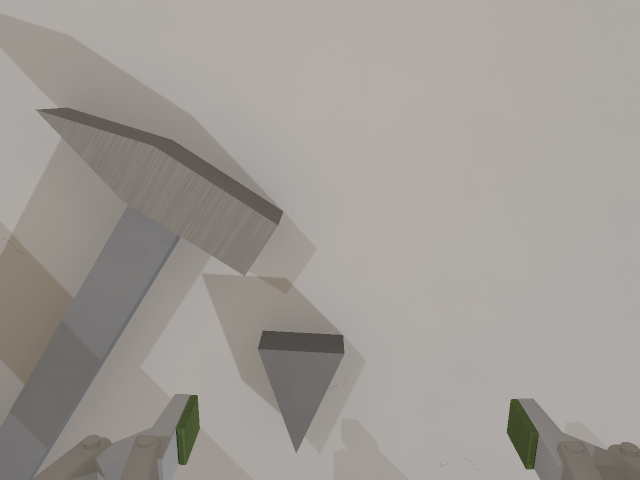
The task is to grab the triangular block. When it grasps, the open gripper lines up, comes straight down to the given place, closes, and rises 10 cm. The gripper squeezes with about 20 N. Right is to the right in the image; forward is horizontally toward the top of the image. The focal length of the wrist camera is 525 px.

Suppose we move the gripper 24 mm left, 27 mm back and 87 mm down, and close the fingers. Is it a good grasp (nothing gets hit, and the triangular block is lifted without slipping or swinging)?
Yes

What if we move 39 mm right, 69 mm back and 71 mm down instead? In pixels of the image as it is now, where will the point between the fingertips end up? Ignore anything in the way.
(422, 451)

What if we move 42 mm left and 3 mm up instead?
(225, 418)

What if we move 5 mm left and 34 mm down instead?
(336, 362)

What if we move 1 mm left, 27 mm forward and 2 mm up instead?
(350, 342)
